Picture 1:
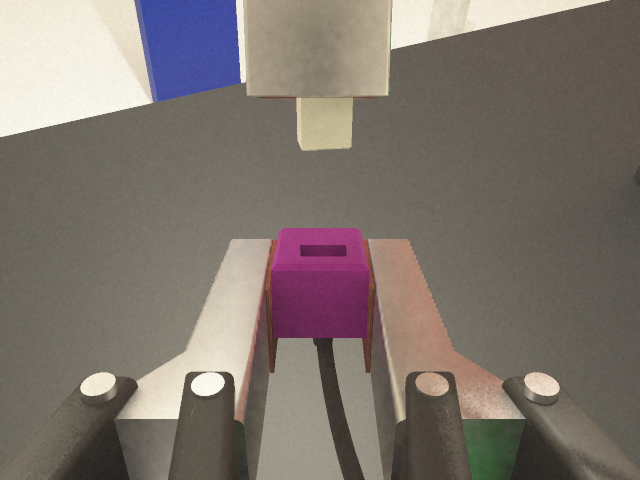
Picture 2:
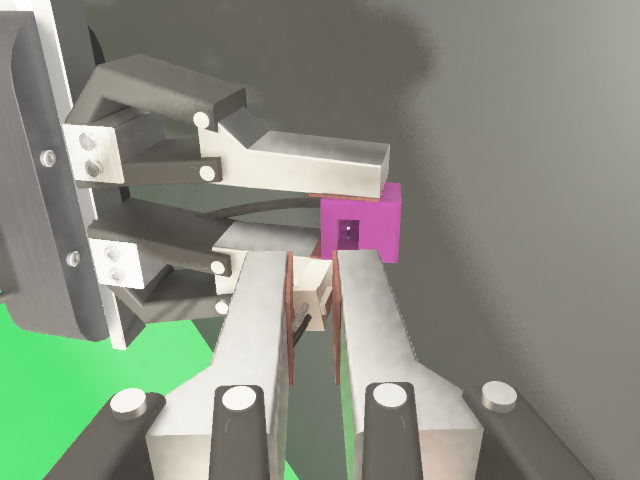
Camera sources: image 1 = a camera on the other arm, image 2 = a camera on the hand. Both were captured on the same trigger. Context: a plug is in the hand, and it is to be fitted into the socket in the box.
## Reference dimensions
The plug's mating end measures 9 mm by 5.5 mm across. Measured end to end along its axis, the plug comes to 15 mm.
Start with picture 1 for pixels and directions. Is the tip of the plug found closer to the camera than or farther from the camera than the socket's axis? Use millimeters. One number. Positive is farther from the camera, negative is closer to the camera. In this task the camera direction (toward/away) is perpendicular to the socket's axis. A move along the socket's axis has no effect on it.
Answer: -4.3
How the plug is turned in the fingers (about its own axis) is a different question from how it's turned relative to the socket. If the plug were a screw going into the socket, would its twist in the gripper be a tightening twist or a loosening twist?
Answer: It would be a loosening twist of 10 degrees.
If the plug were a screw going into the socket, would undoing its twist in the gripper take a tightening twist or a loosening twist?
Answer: It would take a tightening twist of 10 degrees.
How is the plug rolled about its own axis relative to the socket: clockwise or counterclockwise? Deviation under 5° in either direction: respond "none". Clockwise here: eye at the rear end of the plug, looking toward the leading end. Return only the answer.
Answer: Counterclockwise
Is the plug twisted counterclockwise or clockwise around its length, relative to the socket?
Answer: Counterclockwise
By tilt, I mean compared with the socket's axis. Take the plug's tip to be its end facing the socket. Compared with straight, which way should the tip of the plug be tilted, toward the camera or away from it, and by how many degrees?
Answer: Toward the camera, 9°
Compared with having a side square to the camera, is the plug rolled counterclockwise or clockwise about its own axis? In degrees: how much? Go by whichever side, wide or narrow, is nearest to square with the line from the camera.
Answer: Counterclockwise, 11°
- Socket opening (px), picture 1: (323, 250)
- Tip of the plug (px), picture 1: (323, 145)
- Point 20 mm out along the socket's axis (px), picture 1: (323, 154)
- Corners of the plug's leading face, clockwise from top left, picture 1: (297, 141), (344, 138), (351, 148), (301, 151)
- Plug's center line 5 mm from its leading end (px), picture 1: (324, 118)
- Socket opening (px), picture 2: (347, 235)
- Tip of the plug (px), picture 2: (324, 275)
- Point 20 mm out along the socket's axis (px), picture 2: (343, 271)
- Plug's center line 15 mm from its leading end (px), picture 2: (308, 309)
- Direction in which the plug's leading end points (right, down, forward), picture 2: [0.26, -0.44, 0.86]
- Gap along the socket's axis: 22.6 mm
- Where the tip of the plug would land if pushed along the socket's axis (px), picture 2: (332, 234)
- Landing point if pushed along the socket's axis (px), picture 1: (323, 258)
